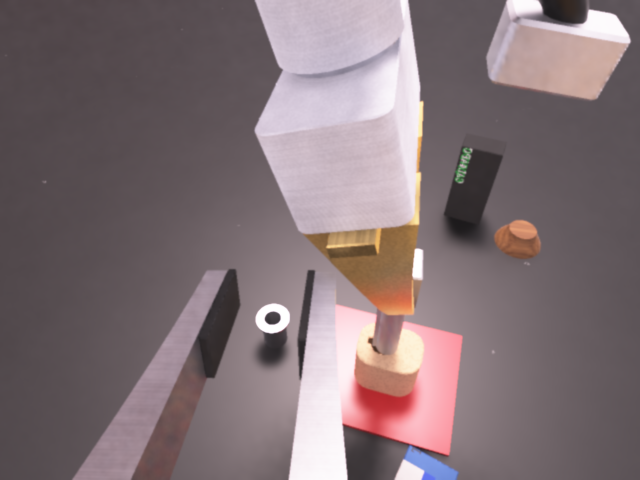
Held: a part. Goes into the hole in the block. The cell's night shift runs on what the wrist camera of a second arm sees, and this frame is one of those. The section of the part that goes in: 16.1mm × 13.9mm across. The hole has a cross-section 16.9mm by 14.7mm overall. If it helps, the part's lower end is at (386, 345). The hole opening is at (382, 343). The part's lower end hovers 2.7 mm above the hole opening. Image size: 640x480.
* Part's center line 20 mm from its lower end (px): (390, 328)
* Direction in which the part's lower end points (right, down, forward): [0.00, 0.67, 0.75]
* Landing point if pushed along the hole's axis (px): (386, 347)
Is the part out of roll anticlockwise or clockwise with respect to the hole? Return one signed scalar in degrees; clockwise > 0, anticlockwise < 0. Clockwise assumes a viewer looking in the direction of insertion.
-7
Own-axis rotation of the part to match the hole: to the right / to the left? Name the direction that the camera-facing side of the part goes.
Left
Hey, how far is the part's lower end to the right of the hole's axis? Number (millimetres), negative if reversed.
3
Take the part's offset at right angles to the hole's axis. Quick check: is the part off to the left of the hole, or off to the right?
It's off to the right.
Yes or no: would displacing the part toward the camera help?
No
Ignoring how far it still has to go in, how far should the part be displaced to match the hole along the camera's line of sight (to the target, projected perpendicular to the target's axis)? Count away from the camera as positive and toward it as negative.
+2 mm
